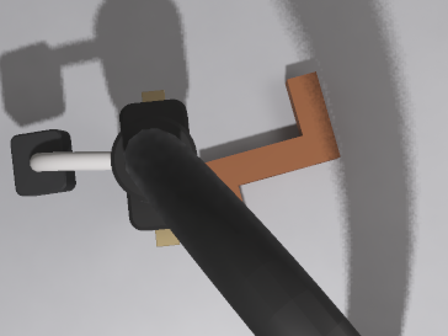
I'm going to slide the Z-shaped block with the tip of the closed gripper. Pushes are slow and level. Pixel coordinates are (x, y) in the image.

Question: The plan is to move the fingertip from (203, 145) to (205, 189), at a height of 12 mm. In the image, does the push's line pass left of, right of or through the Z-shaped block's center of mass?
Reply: Left of it

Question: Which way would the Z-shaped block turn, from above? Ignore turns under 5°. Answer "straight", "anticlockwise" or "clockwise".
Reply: anticlockwise
